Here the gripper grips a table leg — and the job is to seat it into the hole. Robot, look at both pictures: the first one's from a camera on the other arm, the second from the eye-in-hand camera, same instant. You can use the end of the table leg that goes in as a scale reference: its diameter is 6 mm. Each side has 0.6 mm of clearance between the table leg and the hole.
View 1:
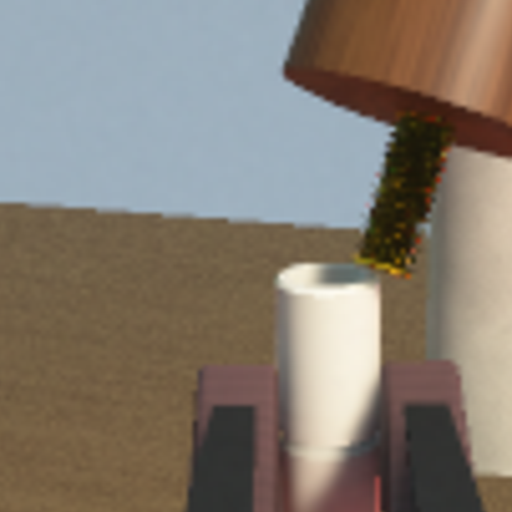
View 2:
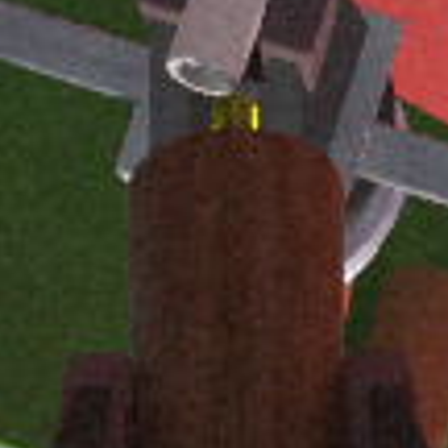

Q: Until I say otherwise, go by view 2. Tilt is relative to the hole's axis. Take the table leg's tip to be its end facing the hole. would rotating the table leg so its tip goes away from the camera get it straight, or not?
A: no

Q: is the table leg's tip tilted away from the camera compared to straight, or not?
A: yes

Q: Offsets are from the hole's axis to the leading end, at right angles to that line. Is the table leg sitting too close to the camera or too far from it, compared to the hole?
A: Too far

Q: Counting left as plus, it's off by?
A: -5 mm

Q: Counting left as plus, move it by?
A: 5 mm

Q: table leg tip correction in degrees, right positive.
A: 16
